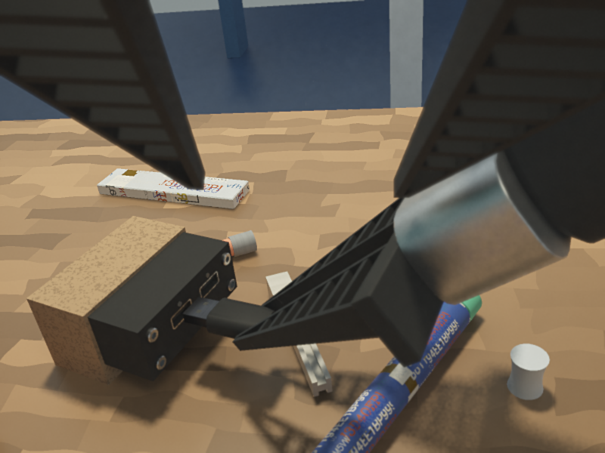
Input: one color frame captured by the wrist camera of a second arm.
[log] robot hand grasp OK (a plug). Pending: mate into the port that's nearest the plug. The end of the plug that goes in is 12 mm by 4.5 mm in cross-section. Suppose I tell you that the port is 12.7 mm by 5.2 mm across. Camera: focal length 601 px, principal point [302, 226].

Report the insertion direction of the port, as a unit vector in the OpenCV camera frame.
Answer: [-0.89, -0.17, 0.42]
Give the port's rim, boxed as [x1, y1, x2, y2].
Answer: [171, 299, 192, 328]
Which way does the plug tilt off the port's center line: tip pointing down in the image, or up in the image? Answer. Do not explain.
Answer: down
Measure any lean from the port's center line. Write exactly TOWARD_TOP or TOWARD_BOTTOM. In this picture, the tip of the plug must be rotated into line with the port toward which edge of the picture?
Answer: TOWARD_TOP
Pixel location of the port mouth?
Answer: [182, 313]
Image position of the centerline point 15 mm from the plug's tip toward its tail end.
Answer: [223, 316]
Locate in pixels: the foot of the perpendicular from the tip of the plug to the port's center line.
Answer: [188, 315]
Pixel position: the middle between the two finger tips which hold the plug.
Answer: [251, 326]
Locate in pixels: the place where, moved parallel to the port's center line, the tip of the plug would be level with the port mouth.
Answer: [184, 307]
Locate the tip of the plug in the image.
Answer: [191, 309]
